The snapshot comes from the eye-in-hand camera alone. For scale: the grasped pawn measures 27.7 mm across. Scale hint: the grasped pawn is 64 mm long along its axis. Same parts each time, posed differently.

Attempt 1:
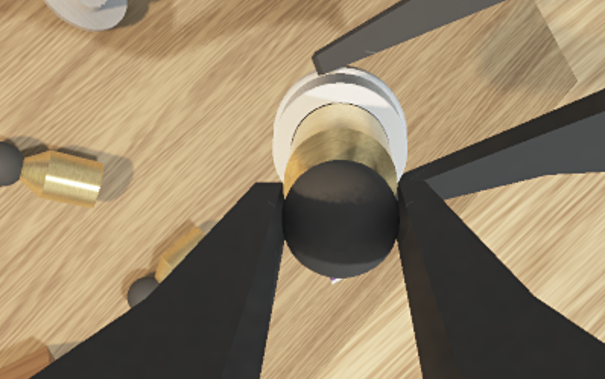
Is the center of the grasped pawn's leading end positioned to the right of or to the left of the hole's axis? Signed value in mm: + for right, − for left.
+0.1
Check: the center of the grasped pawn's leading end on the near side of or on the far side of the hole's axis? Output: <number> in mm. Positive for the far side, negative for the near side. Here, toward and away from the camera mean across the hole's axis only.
-0.2
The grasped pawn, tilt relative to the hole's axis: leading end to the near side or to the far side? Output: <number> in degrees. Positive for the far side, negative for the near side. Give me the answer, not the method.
+0.1
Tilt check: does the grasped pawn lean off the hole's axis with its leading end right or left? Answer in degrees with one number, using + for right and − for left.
-0.1
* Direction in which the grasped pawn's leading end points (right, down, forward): [-0.01, -0.39, 0.92]

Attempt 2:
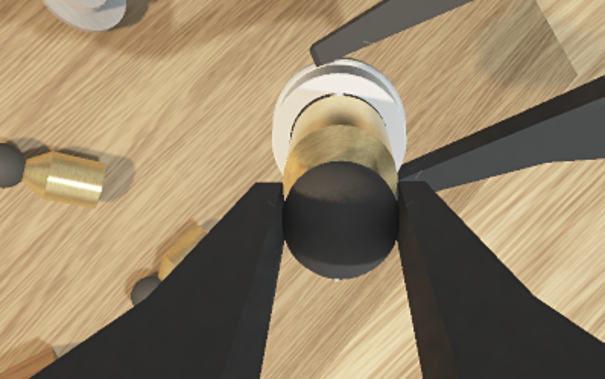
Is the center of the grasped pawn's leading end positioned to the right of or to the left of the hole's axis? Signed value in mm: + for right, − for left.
+0.3
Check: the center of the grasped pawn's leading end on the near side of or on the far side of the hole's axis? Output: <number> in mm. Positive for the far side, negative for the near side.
-0.2
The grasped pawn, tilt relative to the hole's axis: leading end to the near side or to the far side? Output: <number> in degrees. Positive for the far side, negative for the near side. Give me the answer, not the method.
-2.9
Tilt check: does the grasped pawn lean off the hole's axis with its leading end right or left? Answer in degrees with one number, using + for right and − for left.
-0.1
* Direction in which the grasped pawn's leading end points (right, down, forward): [-0.01, -0.43, 0.90]

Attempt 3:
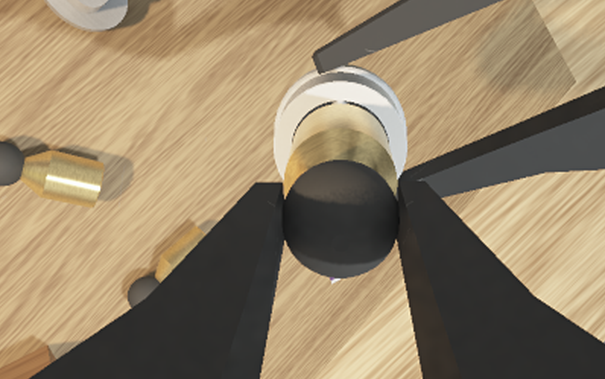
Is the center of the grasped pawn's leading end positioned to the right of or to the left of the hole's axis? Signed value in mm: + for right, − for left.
0.0
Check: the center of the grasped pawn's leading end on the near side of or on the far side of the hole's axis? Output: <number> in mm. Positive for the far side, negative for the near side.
0.0
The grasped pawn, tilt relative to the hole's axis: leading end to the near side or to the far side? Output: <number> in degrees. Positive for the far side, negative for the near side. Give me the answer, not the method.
0.0
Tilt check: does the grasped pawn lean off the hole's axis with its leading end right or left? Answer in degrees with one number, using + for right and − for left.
0.0
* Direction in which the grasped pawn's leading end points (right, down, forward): [-0.01, -0.39, 0.92]

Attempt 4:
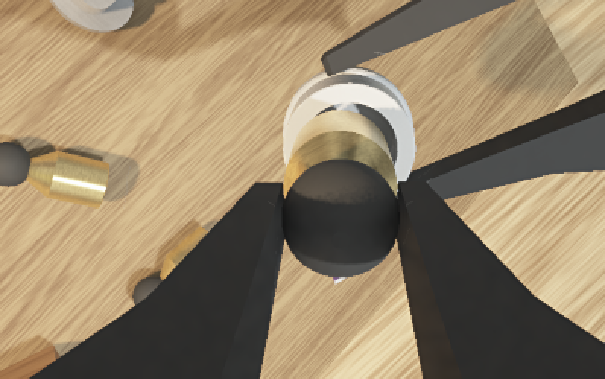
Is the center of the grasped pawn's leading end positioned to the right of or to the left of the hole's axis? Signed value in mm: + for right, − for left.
-2.7
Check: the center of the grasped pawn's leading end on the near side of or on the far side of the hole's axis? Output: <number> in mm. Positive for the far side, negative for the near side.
+0.9
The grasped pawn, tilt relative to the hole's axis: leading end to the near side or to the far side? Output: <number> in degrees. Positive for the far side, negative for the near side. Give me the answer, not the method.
+2.2
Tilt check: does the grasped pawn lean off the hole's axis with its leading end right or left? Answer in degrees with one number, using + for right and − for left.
-0.1
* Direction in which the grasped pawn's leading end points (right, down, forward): [-0.01, -0.35, 0.94]
